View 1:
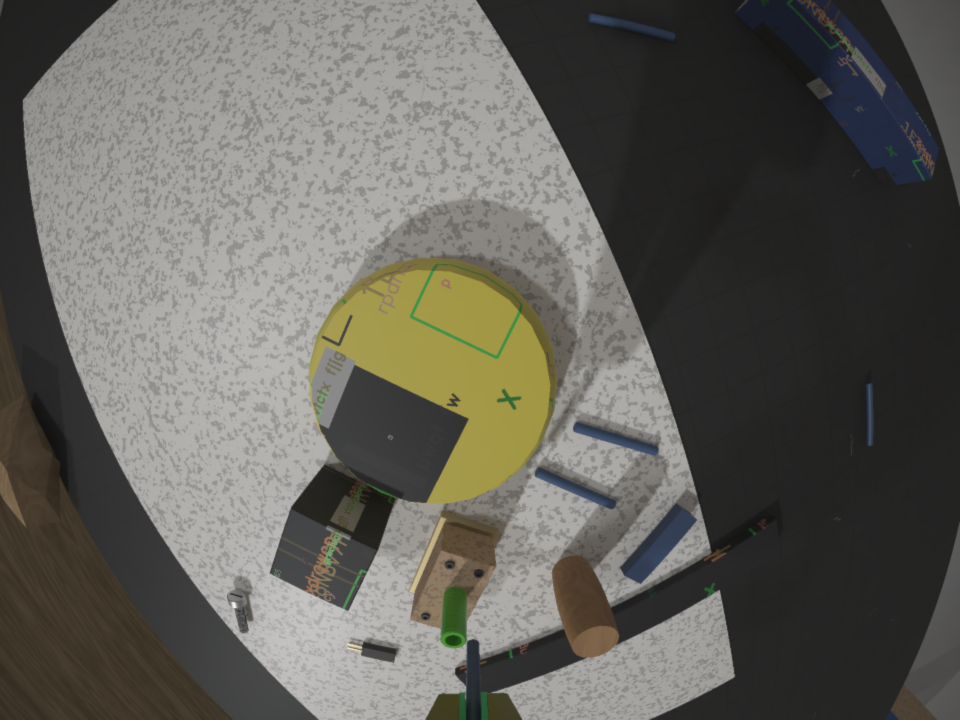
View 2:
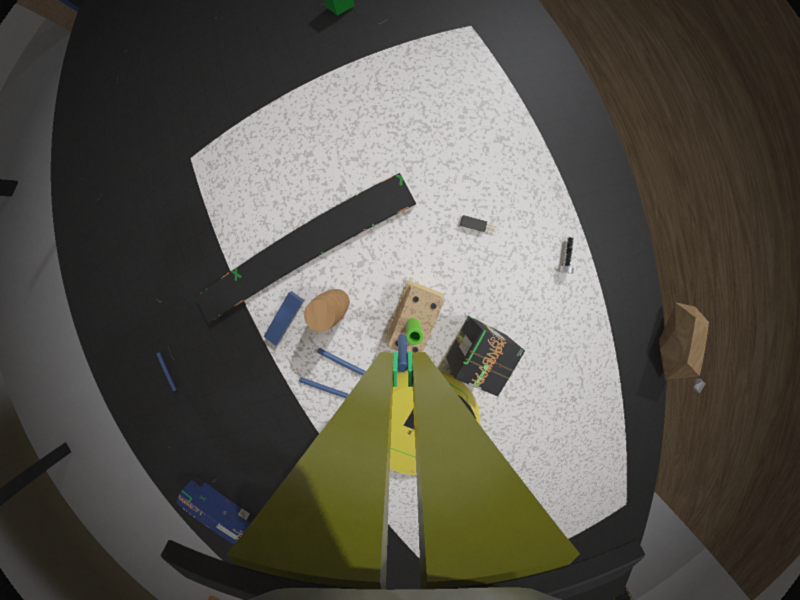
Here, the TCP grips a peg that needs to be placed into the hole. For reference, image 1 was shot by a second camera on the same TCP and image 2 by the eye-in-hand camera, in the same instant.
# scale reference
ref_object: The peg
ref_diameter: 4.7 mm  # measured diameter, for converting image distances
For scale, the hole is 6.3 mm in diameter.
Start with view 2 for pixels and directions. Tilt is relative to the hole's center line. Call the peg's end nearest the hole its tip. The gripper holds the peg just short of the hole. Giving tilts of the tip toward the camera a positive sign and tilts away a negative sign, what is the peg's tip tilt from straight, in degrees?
+1.7°
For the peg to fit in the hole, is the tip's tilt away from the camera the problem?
No
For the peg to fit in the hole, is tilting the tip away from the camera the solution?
Yes
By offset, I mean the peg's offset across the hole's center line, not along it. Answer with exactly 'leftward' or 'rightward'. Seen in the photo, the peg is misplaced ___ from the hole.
leftward
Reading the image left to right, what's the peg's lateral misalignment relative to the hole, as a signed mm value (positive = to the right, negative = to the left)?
-7.2 mm
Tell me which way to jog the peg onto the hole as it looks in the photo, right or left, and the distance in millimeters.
Right, 7.2 millimeters
